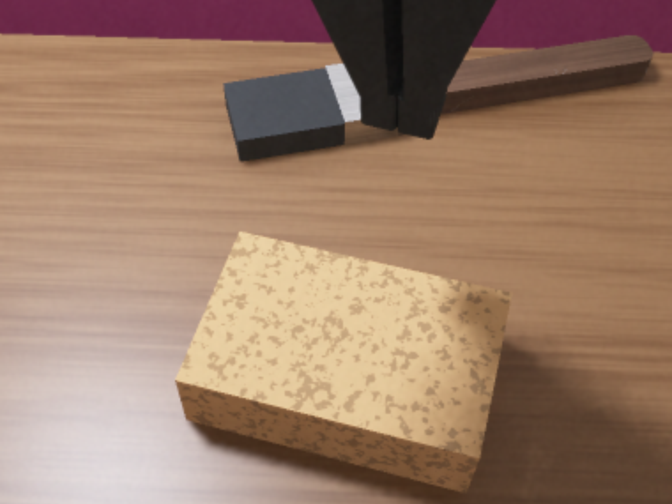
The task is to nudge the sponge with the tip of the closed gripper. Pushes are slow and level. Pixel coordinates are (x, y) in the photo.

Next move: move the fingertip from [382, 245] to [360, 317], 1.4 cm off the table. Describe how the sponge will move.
It slides along with almost no turn.

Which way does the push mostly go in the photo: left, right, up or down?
down
